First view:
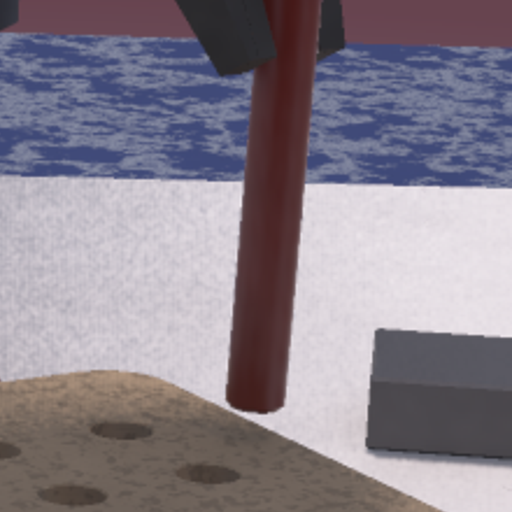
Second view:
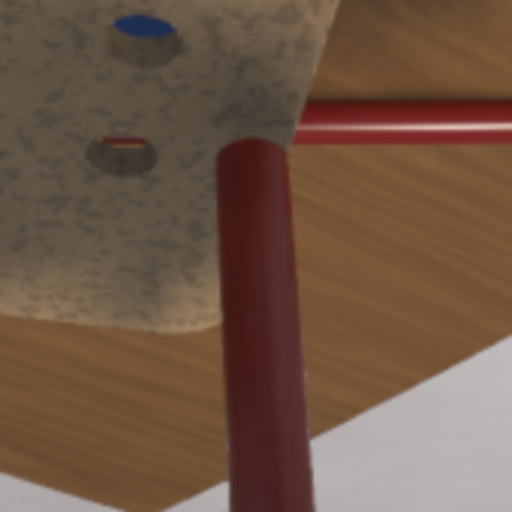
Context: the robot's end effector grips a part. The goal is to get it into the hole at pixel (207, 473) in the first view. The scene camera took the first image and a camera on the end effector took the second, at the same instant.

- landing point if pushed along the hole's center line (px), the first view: [252, 439]
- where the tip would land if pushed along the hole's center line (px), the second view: [251, 122]
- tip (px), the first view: [254, 407]
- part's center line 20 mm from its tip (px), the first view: [271, 218]
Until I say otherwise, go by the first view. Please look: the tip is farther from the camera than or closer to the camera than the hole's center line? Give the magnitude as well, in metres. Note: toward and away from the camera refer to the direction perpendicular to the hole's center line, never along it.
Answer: 0.0121 m farther
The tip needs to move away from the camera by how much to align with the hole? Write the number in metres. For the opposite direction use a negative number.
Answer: -0.0121
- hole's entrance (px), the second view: [122, 157]
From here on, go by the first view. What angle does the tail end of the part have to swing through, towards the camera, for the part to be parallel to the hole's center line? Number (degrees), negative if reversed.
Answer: 3
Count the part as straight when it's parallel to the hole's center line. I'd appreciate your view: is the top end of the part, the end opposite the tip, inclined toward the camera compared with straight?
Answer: No
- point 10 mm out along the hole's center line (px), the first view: [213, 377]
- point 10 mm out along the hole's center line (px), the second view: [114, 250]
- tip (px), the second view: [251, 155]
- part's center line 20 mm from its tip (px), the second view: [263, 358]
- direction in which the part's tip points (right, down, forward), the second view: [-0.06, -0.72, 0.69]
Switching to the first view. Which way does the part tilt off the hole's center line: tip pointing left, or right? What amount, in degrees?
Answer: 2 degrees left
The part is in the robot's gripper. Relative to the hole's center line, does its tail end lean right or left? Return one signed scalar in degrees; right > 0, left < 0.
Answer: 2
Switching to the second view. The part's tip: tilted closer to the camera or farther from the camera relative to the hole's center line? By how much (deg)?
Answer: 1 degree farther
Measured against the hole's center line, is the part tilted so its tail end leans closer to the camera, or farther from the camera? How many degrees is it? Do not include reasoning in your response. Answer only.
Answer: 1 degree closer
